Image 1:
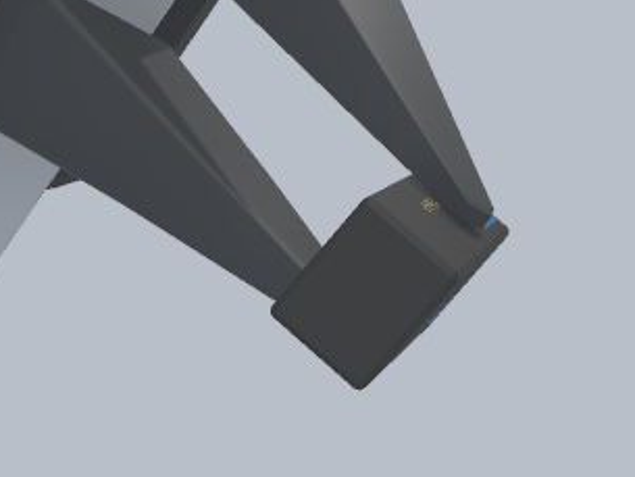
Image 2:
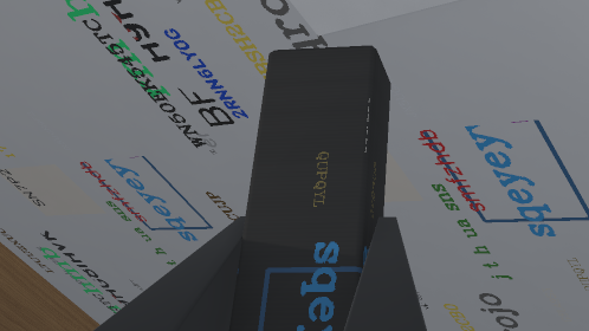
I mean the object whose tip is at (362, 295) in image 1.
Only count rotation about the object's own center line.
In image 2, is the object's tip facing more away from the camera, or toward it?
Away
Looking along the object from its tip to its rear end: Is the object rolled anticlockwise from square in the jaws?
No
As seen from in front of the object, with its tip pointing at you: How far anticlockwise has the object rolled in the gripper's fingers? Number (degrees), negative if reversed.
-5.1
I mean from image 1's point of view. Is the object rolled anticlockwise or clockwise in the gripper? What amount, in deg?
5.1 degrees clockwise
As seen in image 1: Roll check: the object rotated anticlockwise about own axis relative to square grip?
No
